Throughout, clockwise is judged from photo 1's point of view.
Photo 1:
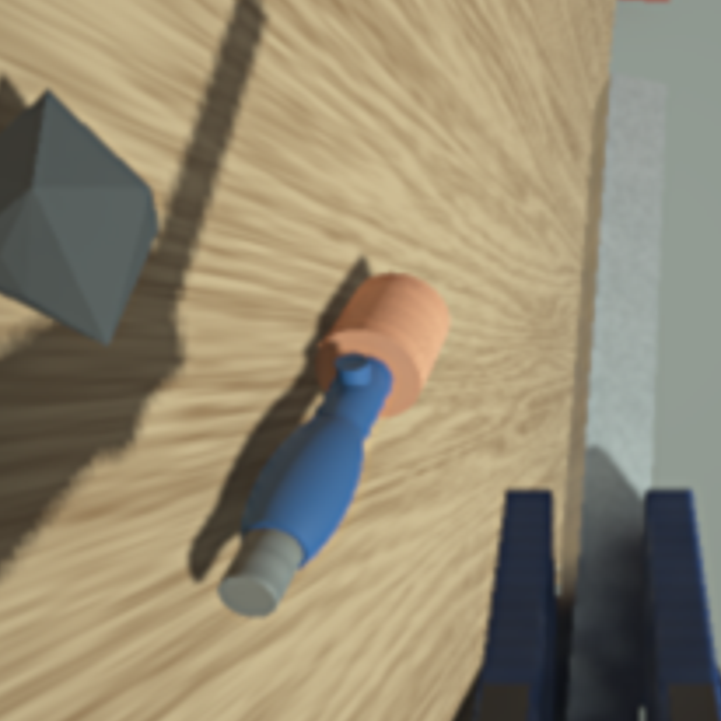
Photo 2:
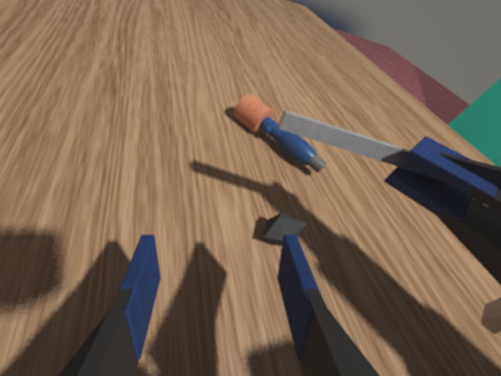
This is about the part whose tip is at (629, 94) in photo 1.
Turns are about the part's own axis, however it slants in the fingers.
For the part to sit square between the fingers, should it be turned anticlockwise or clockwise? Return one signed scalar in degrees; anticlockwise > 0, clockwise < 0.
16.8
